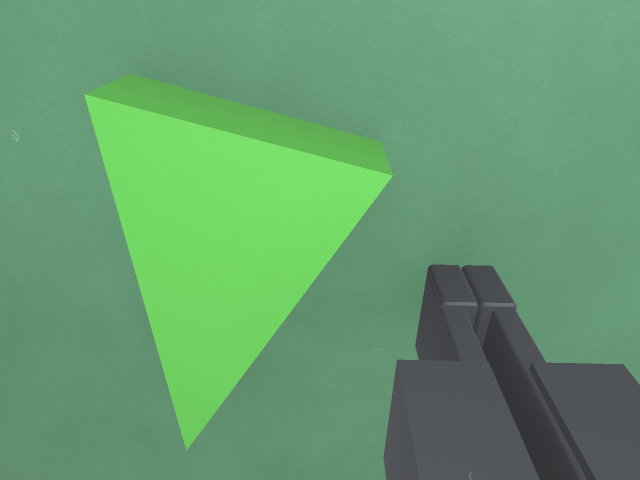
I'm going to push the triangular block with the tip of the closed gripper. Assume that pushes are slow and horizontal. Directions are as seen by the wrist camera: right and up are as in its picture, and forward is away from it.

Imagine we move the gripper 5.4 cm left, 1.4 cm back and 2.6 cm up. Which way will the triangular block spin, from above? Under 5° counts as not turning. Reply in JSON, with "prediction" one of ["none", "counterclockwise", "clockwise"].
{"prediction": "counterclockwise"}

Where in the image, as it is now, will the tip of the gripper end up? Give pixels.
(210, 194)
